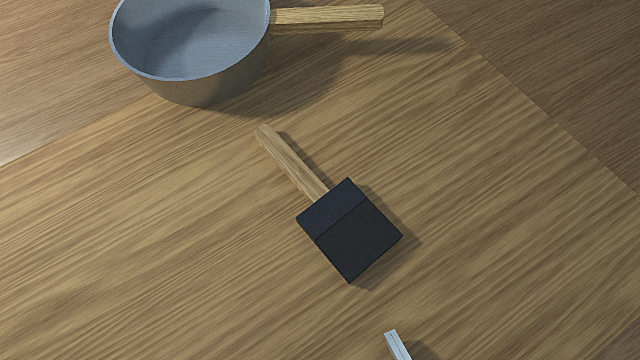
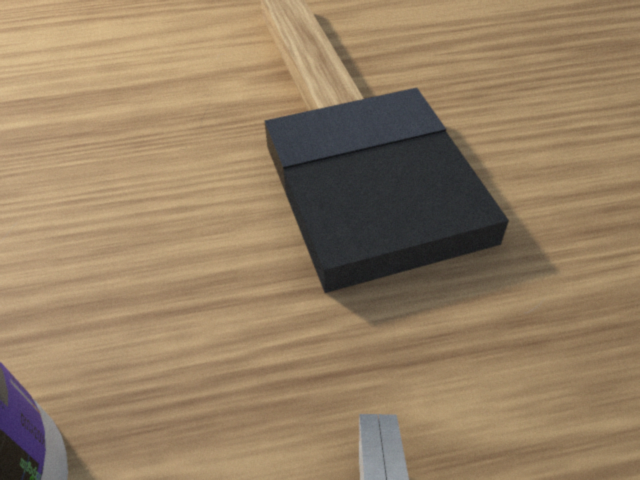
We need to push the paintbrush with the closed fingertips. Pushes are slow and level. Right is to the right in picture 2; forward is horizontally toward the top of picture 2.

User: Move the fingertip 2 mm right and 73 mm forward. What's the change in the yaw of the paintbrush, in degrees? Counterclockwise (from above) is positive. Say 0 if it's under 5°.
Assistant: 0

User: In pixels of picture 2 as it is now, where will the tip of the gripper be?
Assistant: [368, 215]
